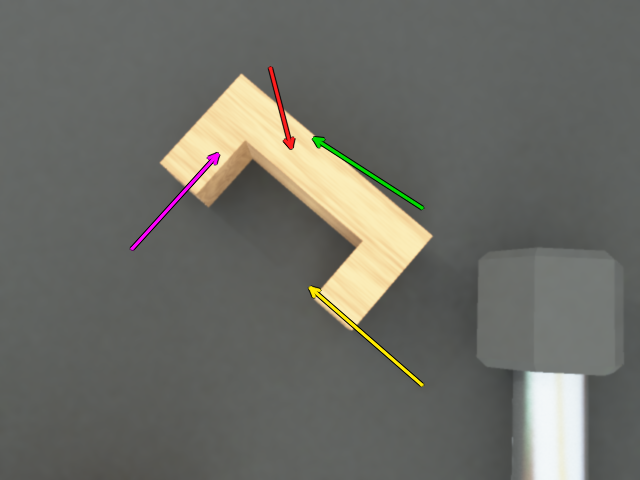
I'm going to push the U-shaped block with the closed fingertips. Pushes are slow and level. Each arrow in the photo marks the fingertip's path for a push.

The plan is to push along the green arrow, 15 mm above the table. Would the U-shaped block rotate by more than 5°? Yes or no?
No
